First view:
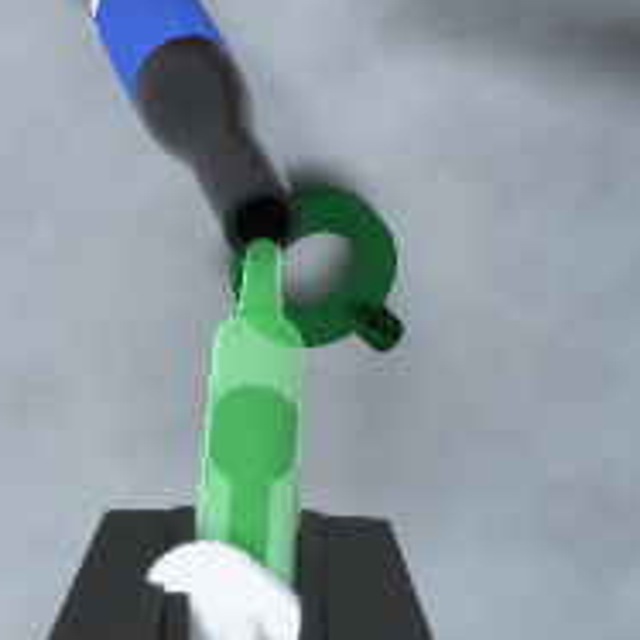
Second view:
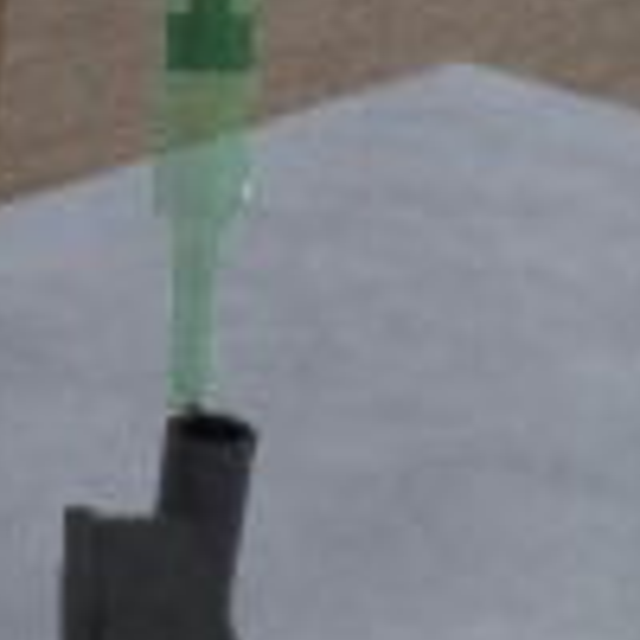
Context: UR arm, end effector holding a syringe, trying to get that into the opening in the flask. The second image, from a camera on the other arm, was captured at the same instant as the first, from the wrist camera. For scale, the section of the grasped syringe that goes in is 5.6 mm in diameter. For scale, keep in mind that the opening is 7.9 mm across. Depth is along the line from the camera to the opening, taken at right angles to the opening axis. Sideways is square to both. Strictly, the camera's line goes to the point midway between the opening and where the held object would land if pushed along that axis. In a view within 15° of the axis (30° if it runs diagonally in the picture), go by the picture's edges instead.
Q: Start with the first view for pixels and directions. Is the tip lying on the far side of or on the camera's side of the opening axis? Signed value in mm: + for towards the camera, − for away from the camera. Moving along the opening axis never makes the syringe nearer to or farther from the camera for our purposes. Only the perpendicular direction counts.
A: -2

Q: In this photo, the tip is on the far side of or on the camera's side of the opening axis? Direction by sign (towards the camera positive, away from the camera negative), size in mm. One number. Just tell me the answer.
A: -2

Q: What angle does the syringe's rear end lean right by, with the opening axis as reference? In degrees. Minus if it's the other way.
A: -15

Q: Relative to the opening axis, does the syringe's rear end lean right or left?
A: Left

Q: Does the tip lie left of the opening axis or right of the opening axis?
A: Left
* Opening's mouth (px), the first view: (263, 222)
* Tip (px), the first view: (263, 254)
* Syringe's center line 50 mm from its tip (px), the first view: (250, 489)
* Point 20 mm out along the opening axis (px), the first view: (306, 299)
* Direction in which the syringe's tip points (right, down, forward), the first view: [0.02, -0.65, 0.76]
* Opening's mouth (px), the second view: (212, 430)
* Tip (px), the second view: (187, 405)
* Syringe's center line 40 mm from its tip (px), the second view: (209, 45)
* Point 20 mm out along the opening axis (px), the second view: (236, 265)
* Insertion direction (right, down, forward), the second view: [-0.11, 0.88, 0.47]
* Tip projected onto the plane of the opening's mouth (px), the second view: (184, 426)
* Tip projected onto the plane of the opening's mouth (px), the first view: (258, 244)

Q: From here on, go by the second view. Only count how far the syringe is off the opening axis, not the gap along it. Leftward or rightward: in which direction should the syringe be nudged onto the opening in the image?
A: Rightward

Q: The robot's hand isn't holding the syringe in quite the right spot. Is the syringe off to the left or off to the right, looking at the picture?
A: It's off to the left.

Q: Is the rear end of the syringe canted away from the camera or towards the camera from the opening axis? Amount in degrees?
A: Away, 16°

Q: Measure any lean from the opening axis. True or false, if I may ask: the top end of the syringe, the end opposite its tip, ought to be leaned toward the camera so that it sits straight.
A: True
